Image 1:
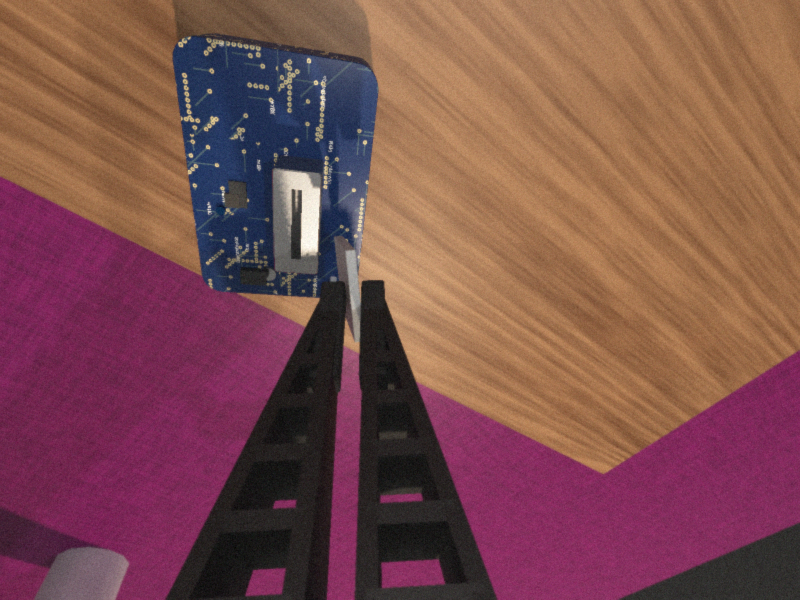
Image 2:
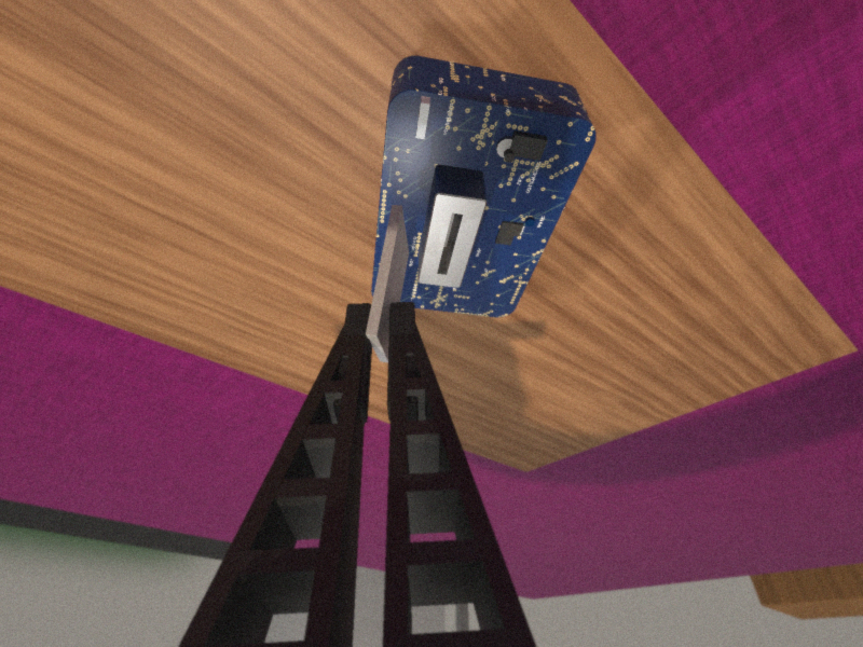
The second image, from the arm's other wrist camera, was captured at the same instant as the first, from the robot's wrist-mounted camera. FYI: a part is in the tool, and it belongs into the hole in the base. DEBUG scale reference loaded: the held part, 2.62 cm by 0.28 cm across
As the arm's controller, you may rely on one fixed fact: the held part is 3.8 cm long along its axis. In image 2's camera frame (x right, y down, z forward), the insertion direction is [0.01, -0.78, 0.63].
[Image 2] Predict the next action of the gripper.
Swing the part's rear end 7° right and 20° towards the camera, pivoting on its leading end. Twist it 9° clockwise, as seen from its rear end. Shift the part 15.3 mm right and 14.2 mm away from the camera. Then slide it straight in.
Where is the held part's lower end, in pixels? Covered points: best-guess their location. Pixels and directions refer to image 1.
(341, 272)
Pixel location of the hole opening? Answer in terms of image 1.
(296, 226)
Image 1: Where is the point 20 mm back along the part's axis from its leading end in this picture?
(348, 284)
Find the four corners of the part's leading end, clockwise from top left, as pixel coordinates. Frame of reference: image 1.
(333, 236), (341, 235), (349, 306), (341, 307)
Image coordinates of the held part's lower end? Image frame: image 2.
(401, 230)
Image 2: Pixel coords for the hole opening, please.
(449, 246)
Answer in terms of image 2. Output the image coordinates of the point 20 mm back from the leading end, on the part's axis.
(389, 291)
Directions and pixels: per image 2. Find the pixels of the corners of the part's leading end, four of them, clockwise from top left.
(392, 204), (402, 205), (409, 252), (400, 251)
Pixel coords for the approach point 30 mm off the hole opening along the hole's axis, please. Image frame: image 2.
(450, 313)
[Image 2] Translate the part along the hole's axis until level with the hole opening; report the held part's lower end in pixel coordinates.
(403, 210)
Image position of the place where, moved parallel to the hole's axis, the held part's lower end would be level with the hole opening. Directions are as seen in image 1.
(342, 259)
